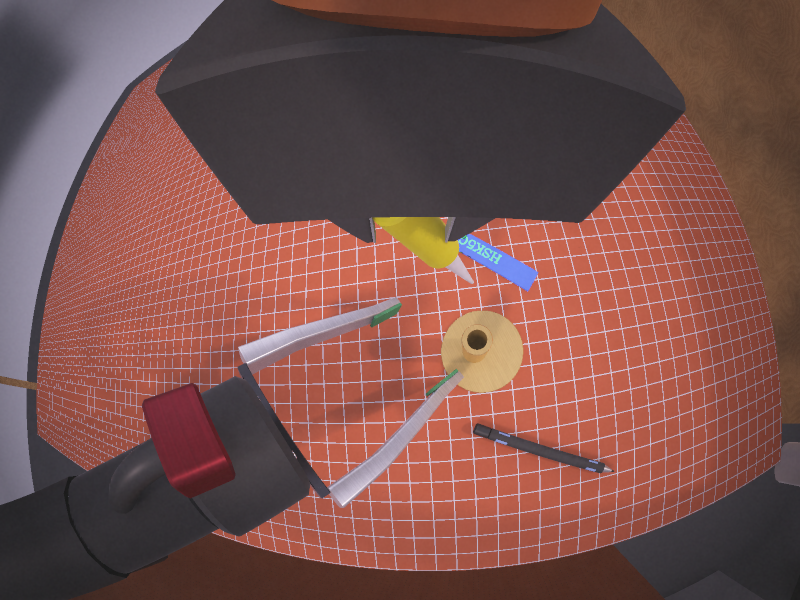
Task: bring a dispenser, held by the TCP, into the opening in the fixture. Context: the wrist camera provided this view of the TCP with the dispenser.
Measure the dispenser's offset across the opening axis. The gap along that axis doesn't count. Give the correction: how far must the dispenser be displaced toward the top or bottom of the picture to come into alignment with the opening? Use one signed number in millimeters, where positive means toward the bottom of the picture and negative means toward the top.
+34 mm
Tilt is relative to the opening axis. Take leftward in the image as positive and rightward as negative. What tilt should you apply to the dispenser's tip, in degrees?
17°
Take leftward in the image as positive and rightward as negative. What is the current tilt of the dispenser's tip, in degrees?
-17°
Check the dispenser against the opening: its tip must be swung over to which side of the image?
Left
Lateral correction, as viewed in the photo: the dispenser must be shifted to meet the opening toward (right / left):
Right
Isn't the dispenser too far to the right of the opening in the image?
No
